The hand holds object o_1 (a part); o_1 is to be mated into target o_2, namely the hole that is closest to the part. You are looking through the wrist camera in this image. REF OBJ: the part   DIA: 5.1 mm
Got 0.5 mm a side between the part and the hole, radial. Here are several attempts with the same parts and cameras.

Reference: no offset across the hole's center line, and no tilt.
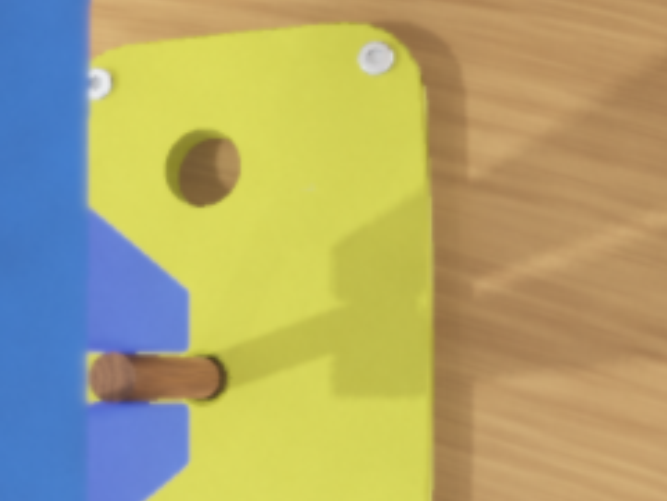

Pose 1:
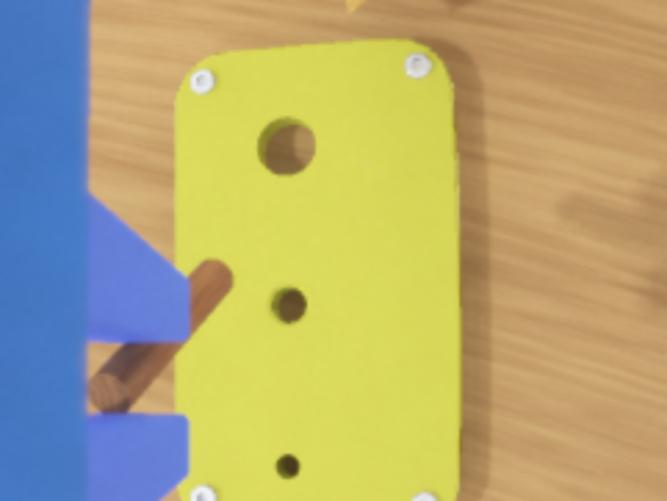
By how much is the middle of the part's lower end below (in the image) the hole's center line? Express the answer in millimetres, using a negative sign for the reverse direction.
0.0
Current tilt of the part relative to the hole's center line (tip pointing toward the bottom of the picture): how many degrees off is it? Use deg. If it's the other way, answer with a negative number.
-30
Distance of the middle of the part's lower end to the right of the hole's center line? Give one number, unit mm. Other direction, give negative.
+1.8
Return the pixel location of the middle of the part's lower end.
[215, 277]
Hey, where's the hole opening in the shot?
[288, 304]
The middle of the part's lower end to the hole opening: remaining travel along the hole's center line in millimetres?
Unclear when looking along the axis: probably 40 to 57 mm. A look from the side would help.

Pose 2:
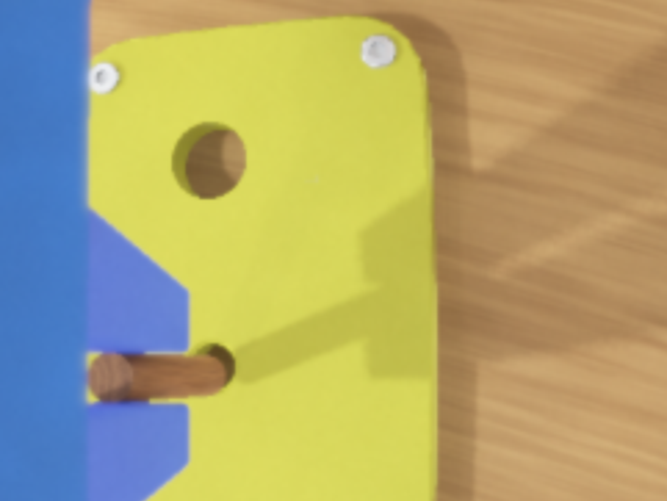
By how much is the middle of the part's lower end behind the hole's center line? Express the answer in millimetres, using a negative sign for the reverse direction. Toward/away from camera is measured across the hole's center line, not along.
-0.7
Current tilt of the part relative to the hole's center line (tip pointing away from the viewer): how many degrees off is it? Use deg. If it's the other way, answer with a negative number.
-1
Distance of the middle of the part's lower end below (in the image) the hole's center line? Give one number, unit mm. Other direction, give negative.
+1.1
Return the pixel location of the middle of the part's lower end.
[206, 376]
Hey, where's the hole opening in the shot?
[212, 366]
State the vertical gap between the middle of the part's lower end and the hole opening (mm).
4.6 mm

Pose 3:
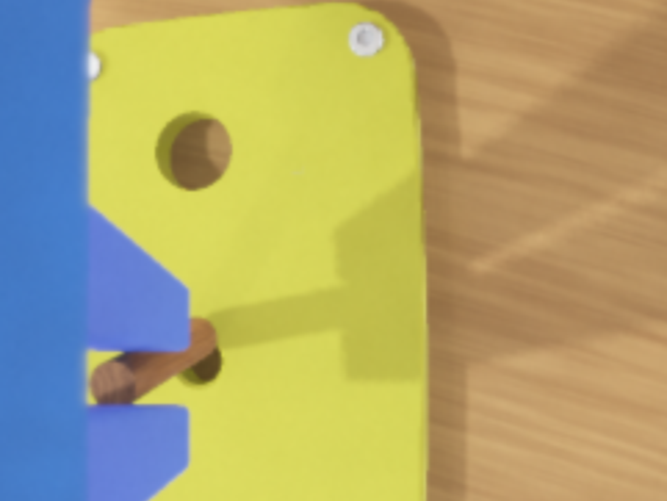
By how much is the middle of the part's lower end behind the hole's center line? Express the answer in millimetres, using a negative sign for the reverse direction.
-1.1
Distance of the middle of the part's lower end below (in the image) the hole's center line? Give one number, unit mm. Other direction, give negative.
-3.0
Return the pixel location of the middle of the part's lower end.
[197, 336]
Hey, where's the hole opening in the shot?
[198, 361]
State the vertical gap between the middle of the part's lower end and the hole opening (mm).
2.4 mm
